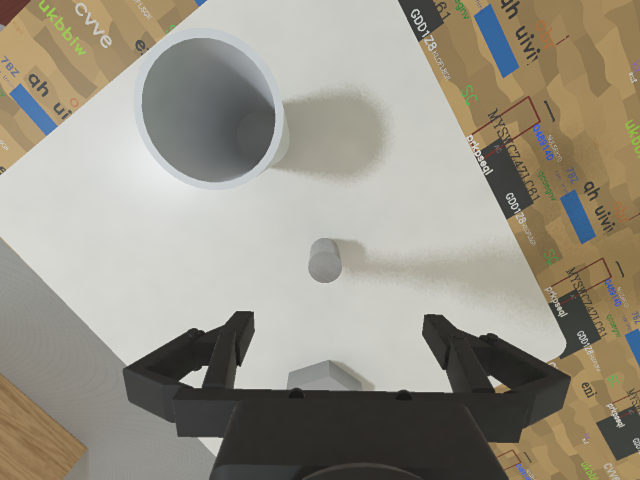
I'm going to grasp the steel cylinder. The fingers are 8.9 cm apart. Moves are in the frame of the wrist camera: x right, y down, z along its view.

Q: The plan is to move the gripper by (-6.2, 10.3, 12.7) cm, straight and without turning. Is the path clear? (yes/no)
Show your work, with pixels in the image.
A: Path of the gripper's tip: (338, 323) to (267, 390)
Height above the table: 10.8 cm to 1.3 cm
After 15.8 cm, a finger hits the hexagonal solid steel block at (318, 382).
Answer: no

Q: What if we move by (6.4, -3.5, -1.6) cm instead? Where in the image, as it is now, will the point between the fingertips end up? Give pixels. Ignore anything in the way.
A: (477, 258)

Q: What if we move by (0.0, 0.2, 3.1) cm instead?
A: (335, 311)

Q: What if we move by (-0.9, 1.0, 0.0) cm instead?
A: (321, 342)

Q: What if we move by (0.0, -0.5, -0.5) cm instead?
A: (339, 315)
